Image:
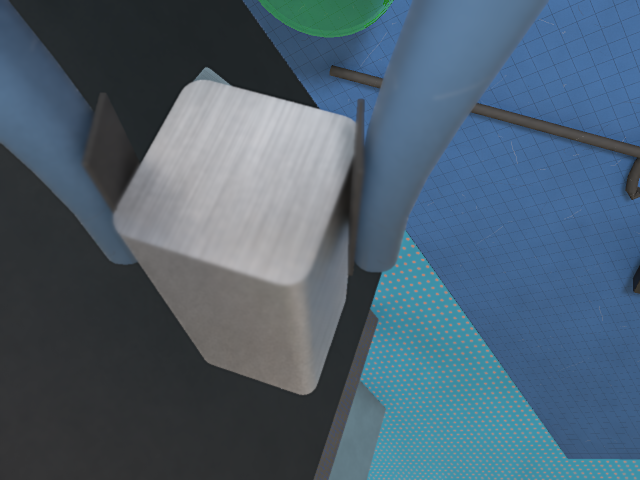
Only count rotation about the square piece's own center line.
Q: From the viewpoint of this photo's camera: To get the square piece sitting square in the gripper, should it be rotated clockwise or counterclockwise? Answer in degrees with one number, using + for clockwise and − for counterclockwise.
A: -17

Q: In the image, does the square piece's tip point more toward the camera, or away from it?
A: away

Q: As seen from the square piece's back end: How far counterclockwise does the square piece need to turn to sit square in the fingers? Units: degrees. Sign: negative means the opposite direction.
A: 17

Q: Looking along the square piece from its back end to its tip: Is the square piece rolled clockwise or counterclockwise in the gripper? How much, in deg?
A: clockwise, 17 degrees

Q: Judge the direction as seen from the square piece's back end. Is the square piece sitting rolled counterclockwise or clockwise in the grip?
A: clockwise
